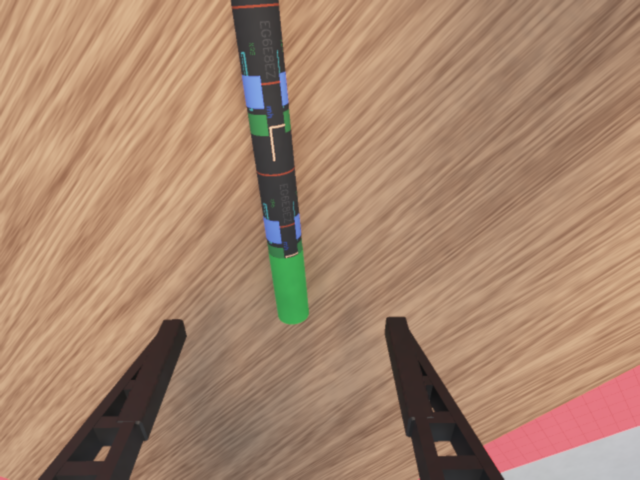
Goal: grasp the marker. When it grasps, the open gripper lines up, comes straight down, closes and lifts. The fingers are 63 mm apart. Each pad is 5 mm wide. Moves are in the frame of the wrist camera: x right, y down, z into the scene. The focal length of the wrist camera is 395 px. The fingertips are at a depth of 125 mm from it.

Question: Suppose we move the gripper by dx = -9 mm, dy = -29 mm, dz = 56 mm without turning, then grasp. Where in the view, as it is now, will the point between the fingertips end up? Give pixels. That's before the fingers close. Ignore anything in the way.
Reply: (275, 235)

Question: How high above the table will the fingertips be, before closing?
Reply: 8 mm

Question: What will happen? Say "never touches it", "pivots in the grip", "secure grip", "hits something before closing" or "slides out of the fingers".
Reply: secure grip
